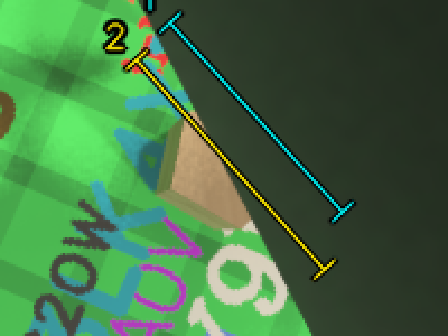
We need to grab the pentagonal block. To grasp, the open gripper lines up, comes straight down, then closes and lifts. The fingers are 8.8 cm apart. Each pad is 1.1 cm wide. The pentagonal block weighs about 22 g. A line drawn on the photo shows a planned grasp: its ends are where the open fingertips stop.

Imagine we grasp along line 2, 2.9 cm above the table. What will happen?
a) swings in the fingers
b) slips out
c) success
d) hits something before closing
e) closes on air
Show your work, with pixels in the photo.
Open fingertips: [136, 60] and [324, 269]
Way in: clear.
The fingers overlap it by 0.7 cm from their tips.
Width at the pads: 3.6 cm
Once gripped, the pads press on it head-on.
Weight: about 22 g
Center of mass: [218, 167], 0.2 cm horizontally from the middle of where it's gripped
The pads can hold that.
Answer: c
